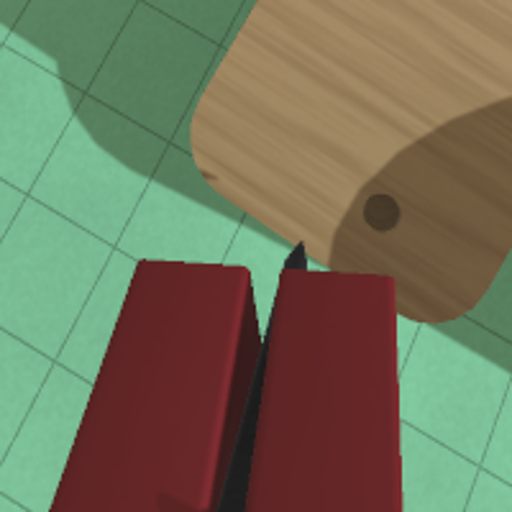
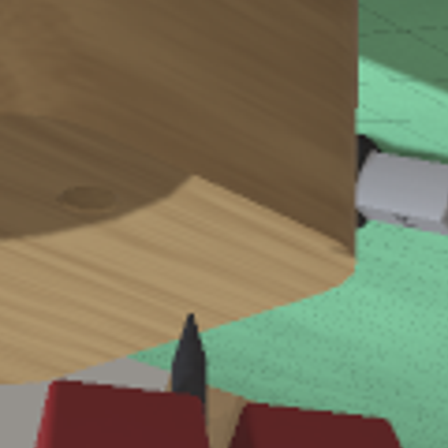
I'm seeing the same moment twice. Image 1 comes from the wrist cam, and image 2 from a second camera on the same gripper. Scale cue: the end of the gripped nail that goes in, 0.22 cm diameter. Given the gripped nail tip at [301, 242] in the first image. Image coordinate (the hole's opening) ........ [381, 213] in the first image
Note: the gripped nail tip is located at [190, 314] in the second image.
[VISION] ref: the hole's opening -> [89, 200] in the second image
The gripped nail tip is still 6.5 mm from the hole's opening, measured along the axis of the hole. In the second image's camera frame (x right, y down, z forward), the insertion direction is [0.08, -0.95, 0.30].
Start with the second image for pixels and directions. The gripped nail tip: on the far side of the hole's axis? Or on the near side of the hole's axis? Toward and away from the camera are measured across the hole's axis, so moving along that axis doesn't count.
Far side

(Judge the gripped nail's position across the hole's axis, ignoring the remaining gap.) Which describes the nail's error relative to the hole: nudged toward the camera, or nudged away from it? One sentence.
It's nudged away from the camera.

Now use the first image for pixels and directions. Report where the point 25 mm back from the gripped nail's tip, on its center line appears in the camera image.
[240, 484]

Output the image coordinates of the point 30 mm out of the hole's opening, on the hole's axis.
[348, 459]

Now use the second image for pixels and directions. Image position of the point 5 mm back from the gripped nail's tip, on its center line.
[189, 389]

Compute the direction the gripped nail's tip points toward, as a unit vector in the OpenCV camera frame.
[0.06, -0.93, 0.36]

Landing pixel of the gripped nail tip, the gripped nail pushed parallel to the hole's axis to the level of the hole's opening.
[195, 218]

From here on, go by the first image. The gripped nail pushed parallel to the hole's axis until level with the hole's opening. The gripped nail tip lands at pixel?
[311, 204]

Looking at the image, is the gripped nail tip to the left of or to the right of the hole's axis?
Left
